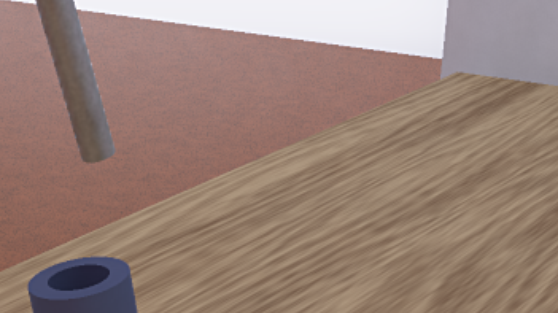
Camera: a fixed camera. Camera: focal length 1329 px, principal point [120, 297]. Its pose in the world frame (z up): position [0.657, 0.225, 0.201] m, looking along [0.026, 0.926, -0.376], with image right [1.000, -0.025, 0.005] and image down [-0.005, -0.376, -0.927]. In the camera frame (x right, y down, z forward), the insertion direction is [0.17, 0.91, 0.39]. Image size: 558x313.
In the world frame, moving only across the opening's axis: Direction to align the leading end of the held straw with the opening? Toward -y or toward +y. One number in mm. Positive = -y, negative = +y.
-1.9
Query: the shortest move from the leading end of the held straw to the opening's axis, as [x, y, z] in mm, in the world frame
[-7.0, 1.9, -1.2]
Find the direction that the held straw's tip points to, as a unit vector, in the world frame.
[0.25, 0.13, -0.96]
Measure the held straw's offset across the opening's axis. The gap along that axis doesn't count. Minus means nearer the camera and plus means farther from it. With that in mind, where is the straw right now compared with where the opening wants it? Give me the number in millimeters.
-2.3 mm
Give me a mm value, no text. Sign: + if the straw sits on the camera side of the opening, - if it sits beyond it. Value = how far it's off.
2.3
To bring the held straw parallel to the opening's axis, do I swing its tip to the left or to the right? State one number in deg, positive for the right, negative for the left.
-5.2
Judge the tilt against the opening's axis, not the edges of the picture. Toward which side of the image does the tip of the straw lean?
Right
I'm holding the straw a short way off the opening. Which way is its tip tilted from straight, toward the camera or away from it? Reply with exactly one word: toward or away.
away
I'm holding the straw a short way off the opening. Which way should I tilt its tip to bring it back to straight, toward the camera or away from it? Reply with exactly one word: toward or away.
toward
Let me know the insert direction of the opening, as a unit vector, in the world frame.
[0.17, 0.02, -0.98]
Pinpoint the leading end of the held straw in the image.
[98, 154]
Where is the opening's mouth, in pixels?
[78, 277]
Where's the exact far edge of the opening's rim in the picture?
[76, 266]
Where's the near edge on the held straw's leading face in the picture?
[100, 161]
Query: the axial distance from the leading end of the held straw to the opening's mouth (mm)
21.2 mm
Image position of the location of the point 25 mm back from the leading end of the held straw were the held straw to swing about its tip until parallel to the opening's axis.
[70, 0]
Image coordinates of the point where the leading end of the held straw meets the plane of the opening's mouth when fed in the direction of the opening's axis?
[120, 274]
